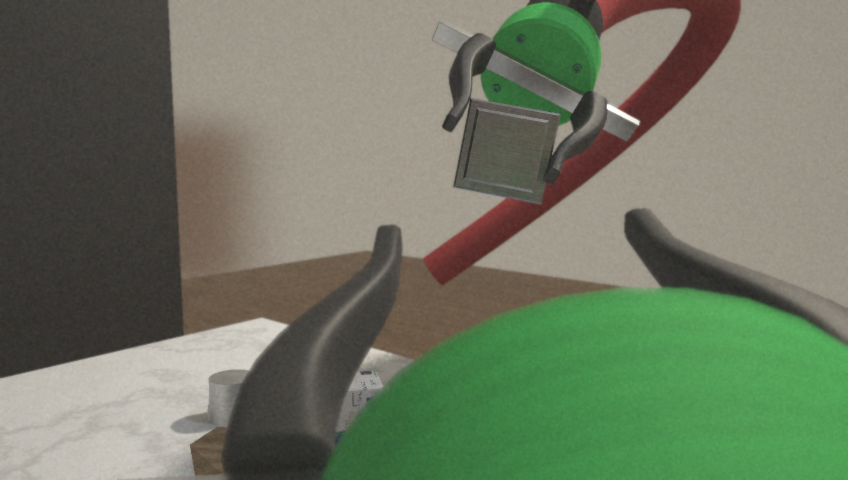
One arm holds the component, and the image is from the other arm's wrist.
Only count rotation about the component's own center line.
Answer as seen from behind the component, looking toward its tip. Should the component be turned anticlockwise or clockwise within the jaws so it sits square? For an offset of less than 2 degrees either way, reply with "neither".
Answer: Anticlockwise

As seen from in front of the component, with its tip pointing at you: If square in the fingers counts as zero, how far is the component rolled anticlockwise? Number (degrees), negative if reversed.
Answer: 16.7

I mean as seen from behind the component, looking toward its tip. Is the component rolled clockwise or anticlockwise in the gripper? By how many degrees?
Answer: Clockwise, 16.7 degrees

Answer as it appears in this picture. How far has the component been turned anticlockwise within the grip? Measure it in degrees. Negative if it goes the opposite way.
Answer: 16.7
